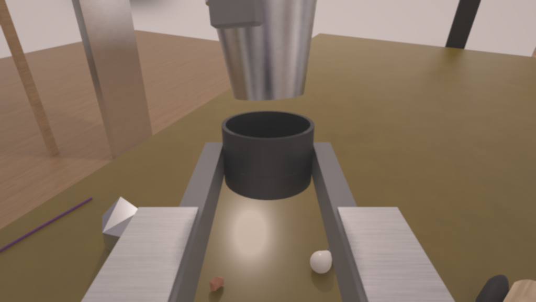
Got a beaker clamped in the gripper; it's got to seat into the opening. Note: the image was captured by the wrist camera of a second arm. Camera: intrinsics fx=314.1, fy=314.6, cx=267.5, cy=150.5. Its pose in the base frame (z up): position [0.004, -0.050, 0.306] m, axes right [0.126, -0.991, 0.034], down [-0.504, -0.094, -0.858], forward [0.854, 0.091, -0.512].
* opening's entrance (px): [268, 123]
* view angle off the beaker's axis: 83°
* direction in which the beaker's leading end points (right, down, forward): [0.06, 0.95, 0.30]
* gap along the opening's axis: 12.8 mm
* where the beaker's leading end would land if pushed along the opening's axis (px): [268, 125]
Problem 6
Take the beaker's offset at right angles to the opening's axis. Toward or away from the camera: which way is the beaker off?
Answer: Toward the camera
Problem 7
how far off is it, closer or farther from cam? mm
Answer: closer, 3.6 mm
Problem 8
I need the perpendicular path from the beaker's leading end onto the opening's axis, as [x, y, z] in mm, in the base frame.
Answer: [3.5, 0.8, -0.5]
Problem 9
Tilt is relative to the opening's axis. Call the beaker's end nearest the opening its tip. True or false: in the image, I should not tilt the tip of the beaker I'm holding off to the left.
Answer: False
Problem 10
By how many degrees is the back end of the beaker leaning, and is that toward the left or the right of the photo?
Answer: 3°, toward the left.
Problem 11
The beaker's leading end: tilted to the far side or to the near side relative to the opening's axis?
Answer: near side
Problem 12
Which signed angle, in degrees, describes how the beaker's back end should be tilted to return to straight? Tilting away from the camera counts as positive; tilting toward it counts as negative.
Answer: -6°
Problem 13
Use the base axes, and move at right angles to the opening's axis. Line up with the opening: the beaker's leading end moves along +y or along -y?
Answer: +y
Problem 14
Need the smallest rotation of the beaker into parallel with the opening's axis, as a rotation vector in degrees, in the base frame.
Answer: [4, -5, 0]
